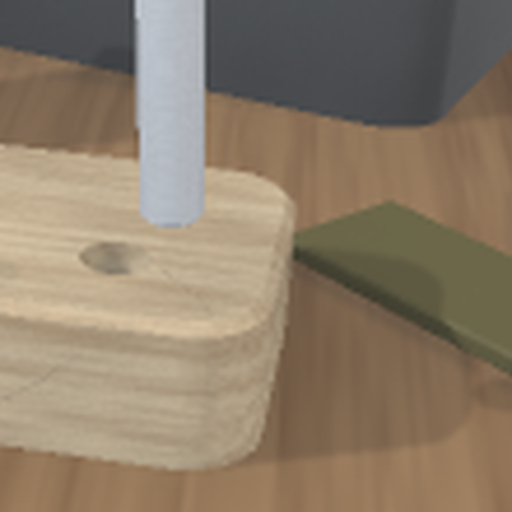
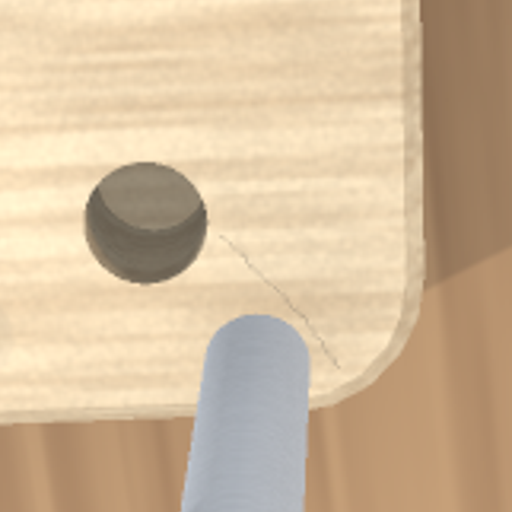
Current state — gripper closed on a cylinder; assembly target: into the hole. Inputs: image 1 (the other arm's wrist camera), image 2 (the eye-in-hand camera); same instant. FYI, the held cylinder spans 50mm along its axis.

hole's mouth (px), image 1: [116, 258]
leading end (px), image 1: [171, 213]
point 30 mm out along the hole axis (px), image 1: [124, 51]
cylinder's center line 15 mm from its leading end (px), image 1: [171, 108]
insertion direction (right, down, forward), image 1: [-0.03, 0.88, 0.48]
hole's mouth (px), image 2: [145, 223]
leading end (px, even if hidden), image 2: [257, 362]
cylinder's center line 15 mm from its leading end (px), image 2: [250, 434]
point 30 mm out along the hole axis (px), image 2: [131, 316]
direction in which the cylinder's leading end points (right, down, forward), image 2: [0.08, -0.40, 0.91]
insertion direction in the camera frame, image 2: [0.03, -0.33, 0.94]
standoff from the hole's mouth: 12 mm
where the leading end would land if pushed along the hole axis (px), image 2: [256, 323]
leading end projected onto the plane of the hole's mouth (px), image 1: [167, 294]

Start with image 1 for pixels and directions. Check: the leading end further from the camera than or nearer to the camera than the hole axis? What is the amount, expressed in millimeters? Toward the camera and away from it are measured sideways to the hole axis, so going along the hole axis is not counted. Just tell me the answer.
10 mm nearer

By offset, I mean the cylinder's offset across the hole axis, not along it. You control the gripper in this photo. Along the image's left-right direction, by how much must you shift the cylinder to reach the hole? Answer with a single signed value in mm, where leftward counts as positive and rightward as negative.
+7 mm

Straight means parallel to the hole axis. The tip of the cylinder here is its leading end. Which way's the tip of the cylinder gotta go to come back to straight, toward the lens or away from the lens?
Toward

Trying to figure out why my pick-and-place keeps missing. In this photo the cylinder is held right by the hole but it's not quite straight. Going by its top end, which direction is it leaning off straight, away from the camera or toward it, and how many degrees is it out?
Toward the camera, 4°

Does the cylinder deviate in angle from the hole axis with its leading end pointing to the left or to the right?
right

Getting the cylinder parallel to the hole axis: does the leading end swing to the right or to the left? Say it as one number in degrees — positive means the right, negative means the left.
-3
